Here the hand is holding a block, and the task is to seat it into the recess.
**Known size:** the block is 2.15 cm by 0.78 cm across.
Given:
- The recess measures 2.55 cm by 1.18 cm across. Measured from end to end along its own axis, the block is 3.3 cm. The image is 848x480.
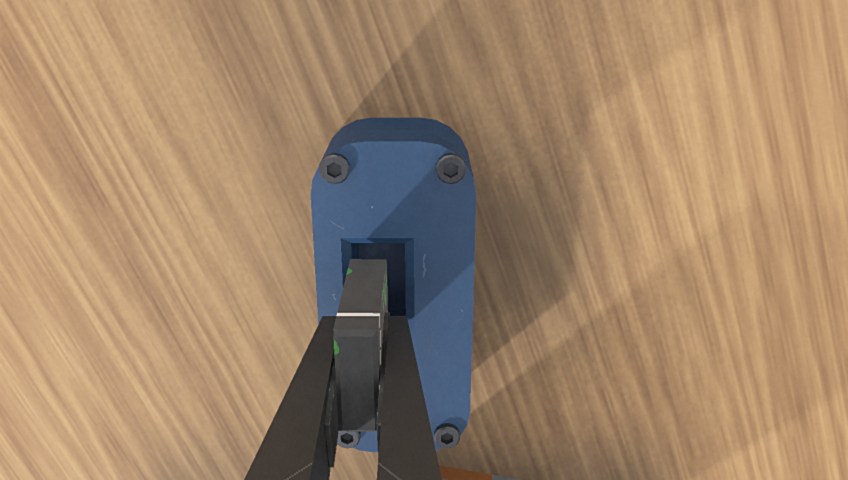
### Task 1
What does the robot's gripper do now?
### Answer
Move the block 1.8 mm right. Then guide it straight in.
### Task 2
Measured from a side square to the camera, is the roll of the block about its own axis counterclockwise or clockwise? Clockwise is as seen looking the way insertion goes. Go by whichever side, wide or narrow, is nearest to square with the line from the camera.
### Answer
Counterclockwise
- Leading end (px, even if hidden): (370, 302)
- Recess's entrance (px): (378, 299)
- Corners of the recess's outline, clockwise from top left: (350, 246), (404, 246), (405, 349), (354, 349)
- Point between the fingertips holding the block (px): (366, 332)
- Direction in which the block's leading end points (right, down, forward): [0.00, -0.37, 0.93]
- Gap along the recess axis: 1.6 mm
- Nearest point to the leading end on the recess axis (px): (378, 302)
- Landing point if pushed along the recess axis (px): (370, 298)
